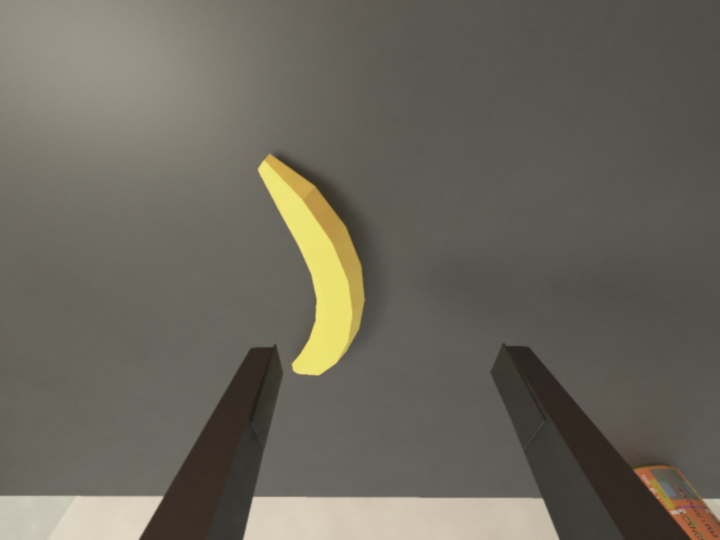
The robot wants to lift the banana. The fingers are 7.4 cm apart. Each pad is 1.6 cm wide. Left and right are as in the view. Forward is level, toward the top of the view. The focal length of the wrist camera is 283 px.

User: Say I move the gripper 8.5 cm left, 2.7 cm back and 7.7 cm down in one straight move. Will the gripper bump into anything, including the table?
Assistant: Yes
